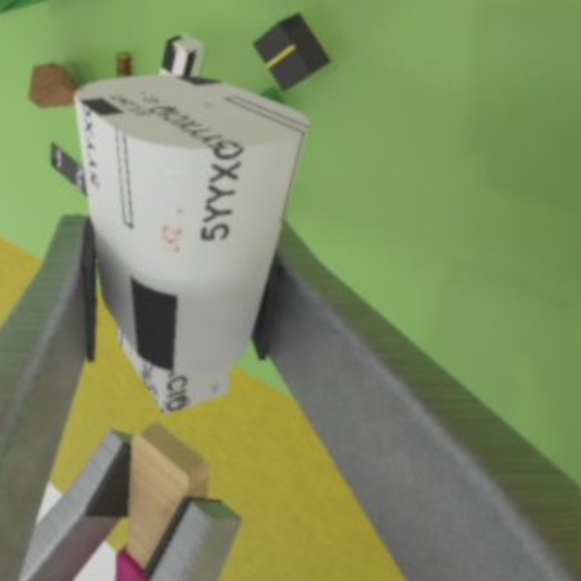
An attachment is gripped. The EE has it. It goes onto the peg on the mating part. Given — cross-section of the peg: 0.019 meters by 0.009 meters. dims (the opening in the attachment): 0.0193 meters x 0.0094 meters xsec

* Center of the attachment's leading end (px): (168, 364)
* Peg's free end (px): (171, 447)
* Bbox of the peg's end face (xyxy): [138, 421, 205, 475]
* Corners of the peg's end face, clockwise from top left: (138, 434), (156, 421), (205, 460), (188, 475)
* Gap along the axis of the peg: 28.6 mm
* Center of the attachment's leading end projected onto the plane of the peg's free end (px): (161, 454)
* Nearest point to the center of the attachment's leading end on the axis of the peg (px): (178, 357)
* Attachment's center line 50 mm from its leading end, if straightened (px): (184, 158)
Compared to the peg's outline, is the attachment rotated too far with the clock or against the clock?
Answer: with
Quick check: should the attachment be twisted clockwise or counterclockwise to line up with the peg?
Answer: counterclockwise
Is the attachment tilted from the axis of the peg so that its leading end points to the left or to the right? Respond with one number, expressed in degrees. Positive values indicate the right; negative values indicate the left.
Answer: 1.4
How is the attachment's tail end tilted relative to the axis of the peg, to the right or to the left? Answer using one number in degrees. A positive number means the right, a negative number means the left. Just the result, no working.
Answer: -1.4
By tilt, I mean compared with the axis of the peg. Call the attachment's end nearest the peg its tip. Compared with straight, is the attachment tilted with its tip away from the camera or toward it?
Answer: It's tilted with its tip away from the camera.
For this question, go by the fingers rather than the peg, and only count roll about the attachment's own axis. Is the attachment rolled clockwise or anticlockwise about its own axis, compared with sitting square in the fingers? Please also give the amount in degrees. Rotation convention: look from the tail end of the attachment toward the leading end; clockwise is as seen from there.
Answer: Anticlockwise, 21.8°
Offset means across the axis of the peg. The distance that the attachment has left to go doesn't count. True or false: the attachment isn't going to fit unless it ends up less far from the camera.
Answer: False
